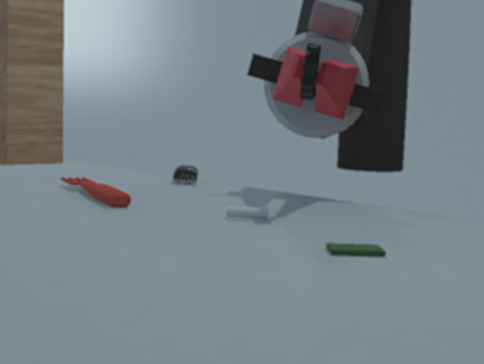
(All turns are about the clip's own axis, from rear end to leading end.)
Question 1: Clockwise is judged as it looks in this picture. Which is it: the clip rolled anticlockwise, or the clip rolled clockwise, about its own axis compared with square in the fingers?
Anticlockwise

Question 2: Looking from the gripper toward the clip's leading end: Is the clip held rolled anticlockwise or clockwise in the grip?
Clockwise

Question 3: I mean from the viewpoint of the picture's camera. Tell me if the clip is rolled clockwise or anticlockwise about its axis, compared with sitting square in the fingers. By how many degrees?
Anticlockwise, 8 deg

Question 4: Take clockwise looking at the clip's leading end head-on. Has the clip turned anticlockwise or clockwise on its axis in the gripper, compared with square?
Anticlockwise
